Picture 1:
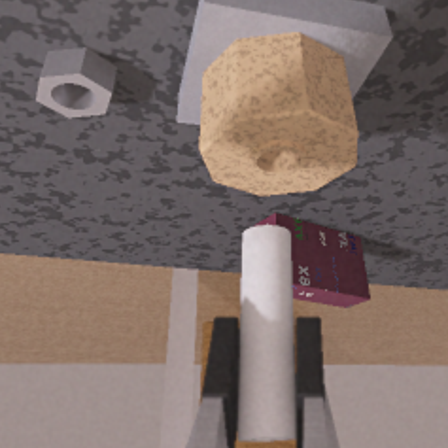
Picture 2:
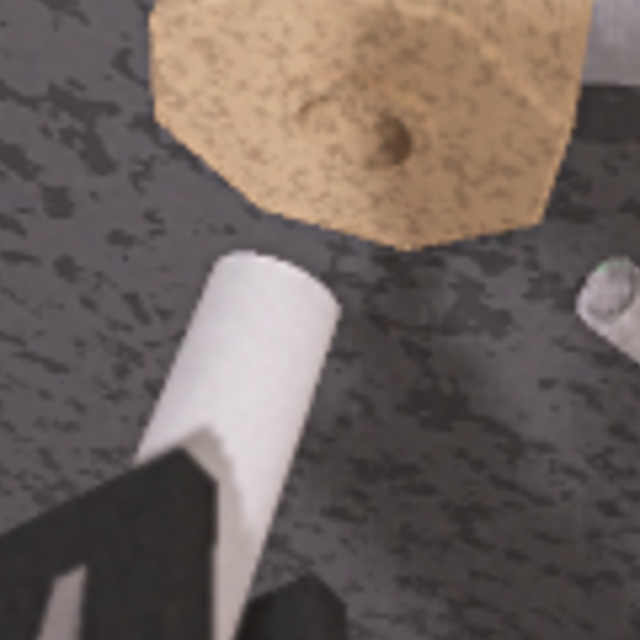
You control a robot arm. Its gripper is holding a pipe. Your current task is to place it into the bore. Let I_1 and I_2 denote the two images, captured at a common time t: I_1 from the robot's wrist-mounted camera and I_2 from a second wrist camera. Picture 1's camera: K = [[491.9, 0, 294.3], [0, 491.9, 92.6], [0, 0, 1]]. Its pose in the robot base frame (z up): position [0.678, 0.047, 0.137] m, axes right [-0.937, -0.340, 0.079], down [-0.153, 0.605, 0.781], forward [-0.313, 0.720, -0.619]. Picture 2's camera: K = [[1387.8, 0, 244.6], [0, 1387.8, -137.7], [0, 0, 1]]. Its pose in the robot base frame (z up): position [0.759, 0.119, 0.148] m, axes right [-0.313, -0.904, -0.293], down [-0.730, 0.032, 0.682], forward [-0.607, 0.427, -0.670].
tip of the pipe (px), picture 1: [266, 234]
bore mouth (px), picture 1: [278, 161]
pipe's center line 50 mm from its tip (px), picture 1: [267, 436]
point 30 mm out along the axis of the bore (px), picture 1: [284, 249]
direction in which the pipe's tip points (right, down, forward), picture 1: [-0.04, -0.80, 0.60]
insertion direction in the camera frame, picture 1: [-0.08, -0.78, 0.62]
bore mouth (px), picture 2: [354, 132]
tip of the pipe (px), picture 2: [275, 293]
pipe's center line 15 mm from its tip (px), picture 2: [227, 422]
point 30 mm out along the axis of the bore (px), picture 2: [287, 359]
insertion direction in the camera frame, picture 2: [0.29, -0.68, 0.67]
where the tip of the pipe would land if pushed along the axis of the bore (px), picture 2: [333, 107]
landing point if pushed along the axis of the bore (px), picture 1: [263, 162]
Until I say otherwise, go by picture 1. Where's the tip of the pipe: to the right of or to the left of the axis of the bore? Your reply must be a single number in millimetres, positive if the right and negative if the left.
-5
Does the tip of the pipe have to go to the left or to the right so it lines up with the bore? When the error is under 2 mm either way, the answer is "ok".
right
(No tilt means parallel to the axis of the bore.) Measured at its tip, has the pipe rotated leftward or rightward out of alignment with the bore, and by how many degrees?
Rightward, 2°
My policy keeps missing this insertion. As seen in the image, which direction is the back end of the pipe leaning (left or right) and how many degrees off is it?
Left, 2 degrees
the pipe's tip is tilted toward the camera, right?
yes
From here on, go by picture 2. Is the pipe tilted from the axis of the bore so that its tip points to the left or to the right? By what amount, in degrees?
right, 3 degrees
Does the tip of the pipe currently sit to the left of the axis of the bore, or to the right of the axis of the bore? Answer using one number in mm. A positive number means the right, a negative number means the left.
-3
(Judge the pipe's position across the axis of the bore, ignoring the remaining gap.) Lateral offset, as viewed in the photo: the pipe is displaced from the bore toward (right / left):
Left
